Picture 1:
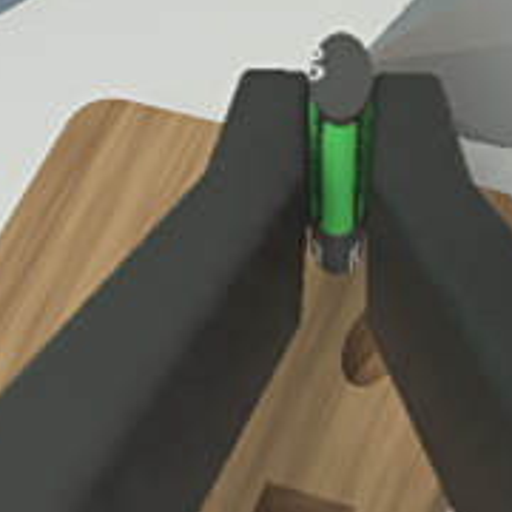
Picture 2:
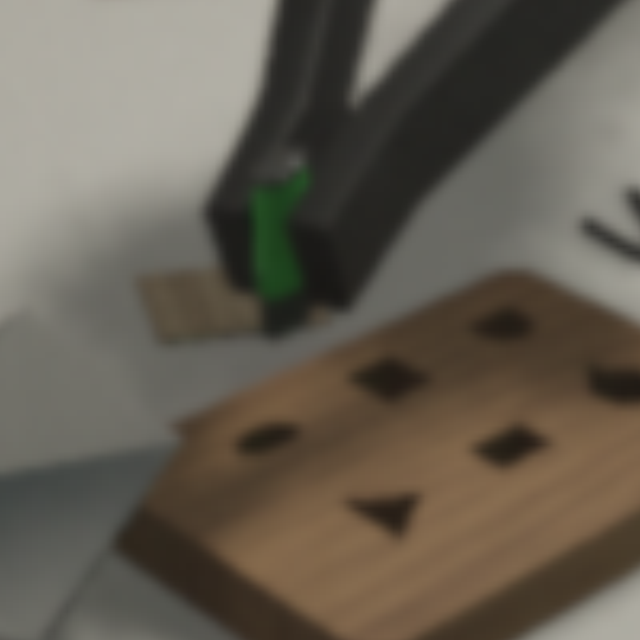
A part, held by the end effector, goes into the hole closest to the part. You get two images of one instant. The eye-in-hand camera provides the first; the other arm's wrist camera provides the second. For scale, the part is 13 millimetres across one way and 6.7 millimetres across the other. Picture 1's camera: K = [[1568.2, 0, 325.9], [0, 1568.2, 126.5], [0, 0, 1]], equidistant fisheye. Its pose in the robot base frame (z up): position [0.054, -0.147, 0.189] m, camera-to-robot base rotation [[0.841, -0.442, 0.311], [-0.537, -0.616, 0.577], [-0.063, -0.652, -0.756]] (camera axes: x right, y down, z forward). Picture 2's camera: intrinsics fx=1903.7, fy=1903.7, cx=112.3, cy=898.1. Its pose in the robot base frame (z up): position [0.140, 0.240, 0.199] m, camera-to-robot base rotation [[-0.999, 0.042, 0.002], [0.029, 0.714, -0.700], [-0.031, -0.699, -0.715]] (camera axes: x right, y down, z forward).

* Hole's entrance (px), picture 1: [374, 343]
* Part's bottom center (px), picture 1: [336, 231]
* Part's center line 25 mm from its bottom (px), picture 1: [340, 86]
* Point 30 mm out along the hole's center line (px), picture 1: [364, 202]
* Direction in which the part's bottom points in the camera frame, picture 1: [-0.01, 0.67, 0.74]
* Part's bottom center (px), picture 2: [287, 322]
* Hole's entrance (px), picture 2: [267, 437]
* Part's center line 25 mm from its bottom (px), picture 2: [280, 175]
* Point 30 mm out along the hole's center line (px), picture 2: [272, 278]
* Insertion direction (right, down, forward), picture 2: [0.03, 0.70, 0.71]
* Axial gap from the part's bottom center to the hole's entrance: 23.4 mm
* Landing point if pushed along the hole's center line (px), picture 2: [282, 445]
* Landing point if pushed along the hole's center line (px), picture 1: [347, 338]
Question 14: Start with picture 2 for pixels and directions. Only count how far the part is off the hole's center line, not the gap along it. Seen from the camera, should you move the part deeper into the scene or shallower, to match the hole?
Deeper
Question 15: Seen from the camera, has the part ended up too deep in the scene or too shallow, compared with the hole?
Too shallow
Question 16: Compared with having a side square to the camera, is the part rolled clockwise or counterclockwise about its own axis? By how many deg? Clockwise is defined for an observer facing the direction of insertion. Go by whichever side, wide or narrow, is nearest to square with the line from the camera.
Can't tell exactly from this view: somewhere between 63 degrees clockwise and 26 degrees clockwise. A closer look or another angle would help.
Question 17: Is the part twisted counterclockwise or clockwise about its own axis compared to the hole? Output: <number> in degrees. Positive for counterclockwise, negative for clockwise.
19
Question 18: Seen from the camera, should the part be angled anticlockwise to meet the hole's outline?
No
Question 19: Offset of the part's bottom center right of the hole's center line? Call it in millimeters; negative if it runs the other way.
2.8
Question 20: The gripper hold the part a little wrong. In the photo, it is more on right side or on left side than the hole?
Right side
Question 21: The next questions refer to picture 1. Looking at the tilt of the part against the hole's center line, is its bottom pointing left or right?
Left
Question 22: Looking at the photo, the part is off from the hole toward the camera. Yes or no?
No
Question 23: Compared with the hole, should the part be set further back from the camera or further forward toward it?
Further forward
